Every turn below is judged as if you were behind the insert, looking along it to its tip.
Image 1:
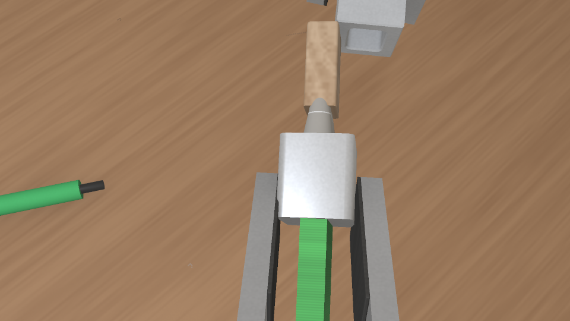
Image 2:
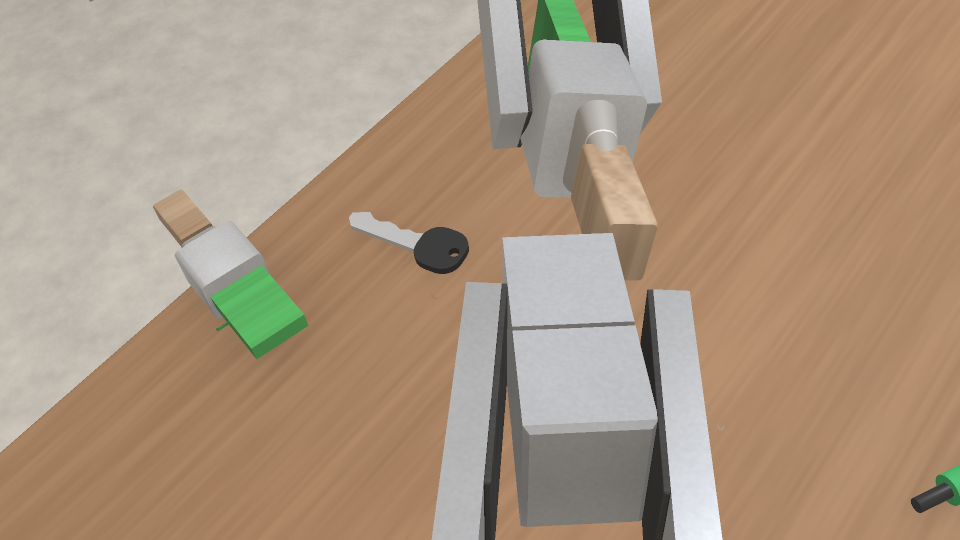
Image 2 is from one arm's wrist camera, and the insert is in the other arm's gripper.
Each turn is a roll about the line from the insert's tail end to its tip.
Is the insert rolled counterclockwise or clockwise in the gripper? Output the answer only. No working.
Counterclockwise
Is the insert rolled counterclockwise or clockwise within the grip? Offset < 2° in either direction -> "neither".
Counterclockwise
